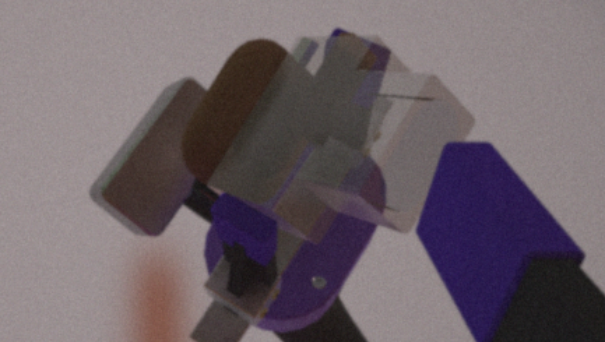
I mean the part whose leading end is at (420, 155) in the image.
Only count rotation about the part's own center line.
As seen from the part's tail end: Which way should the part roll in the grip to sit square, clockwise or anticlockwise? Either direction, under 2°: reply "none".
anticlockwise
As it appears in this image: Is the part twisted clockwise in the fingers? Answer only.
no
